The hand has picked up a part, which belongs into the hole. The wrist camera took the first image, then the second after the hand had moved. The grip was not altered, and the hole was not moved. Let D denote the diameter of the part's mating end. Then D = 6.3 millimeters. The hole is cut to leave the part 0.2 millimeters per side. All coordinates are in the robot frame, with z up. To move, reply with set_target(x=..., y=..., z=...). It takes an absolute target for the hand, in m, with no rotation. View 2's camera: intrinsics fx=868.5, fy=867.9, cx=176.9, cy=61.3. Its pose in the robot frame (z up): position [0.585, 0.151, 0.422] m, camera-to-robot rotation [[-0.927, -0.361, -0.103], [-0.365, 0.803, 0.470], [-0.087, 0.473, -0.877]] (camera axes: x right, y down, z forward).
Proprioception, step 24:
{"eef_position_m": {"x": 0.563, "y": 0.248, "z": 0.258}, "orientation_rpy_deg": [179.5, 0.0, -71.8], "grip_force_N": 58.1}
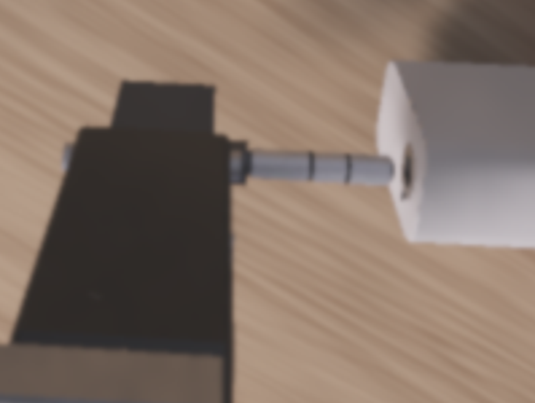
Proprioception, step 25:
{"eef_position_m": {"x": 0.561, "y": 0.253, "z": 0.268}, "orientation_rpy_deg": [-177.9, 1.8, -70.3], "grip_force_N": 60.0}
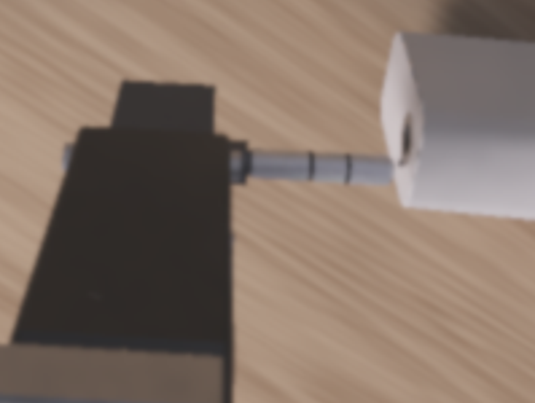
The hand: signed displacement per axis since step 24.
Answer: {"x": -0.002, "y": 0.005, "z": 0.010}
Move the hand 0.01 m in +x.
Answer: set_target(x=0.571, y=0.253, z=0.268)
